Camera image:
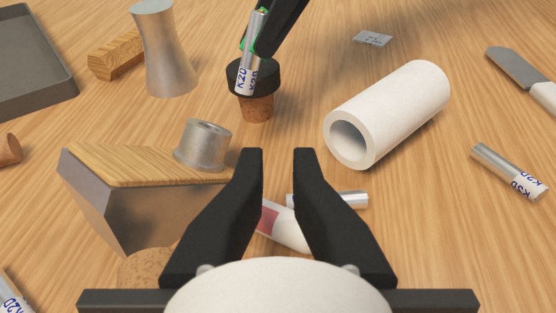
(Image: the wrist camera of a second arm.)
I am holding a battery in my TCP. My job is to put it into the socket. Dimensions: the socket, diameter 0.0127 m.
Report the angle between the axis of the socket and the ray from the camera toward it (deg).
79.1 degrees
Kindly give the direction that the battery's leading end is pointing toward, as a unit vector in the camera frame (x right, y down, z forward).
[-0.25, 0.86, 0.44]
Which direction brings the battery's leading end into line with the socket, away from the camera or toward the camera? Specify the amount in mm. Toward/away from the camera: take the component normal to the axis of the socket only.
Can't tell exactly from this view: somewhere between 14.0 mm toward and 1.0 mm toward. A closer look or another angle would help.
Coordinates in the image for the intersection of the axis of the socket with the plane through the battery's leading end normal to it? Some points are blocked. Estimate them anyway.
[224, 85]
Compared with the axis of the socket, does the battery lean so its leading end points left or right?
right
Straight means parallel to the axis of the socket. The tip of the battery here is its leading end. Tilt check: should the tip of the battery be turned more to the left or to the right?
left
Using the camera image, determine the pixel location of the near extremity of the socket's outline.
[209, 128]
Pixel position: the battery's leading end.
[243, 92]
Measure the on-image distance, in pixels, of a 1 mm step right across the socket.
1.8
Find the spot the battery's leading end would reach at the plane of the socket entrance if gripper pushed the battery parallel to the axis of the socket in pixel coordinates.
[229, 132]
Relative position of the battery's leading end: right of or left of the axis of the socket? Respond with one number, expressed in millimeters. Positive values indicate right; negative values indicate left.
11.5
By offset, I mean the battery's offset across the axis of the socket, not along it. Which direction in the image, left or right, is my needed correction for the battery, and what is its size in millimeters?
Left, 11.5 mm
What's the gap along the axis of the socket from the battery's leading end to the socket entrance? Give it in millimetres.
24.4 mm
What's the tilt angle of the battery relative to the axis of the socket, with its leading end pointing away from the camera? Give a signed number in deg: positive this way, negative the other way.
13.4
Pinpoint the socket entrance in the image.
[210, 126]
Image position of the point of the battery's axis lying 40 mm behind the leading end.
[259, 20]
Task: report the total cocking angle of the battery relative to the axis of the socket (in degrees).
15.1 degrees
